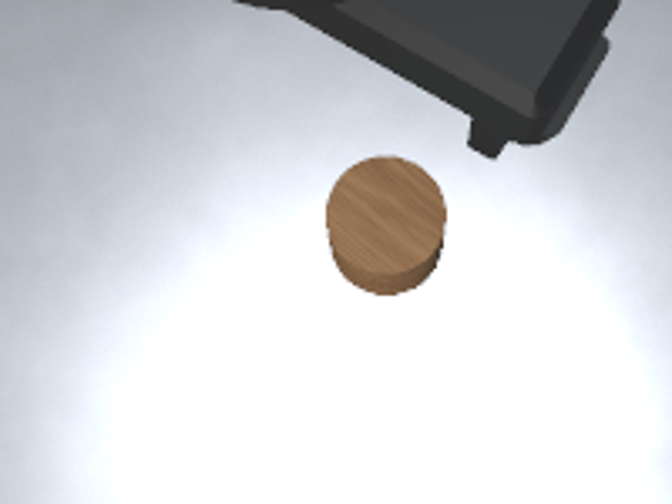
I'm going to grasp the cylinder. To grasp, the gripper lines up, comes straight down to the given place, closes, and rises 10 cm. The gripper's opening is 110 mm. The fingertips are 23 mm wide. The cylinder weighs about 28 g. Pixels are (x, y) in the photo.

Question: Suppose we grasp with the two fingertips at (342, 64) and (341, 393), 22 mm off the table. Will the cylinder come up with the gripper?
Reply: Yes
